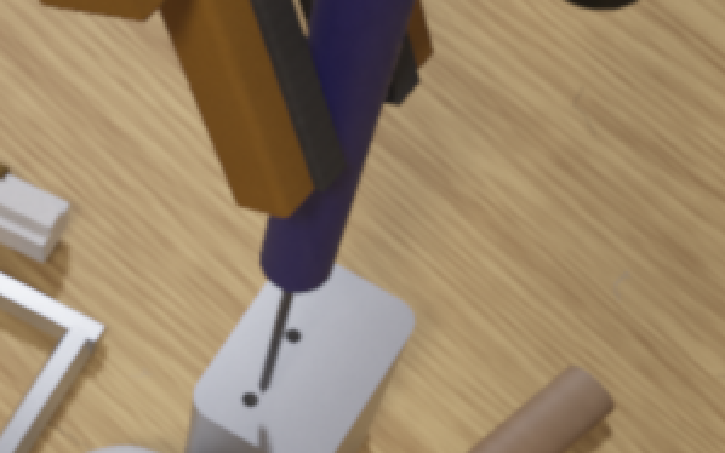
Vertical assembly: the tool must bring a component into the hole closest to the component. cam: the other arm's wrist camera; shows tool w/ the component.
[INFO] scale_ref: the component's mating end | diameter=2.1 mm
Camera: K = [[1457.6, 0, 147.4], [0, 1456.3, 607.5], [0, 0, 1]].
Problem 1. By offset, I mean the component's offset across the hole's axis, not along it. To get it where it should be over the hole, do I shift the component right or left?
left

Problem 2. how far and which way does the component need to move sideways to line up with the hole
2 mm left

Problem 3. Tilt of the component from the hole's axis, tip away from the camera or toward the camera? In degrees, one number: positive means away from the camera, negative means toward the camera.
-1
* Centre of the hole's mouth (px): x=250, y=399
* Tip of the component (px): x=262, y=393
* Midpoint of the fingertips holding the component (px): x=337, y=130
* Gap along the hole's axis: 4 mm
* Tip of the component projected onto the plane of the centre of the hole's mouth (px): x=259, y=403
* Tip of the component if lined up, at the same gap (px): x=252, y=389
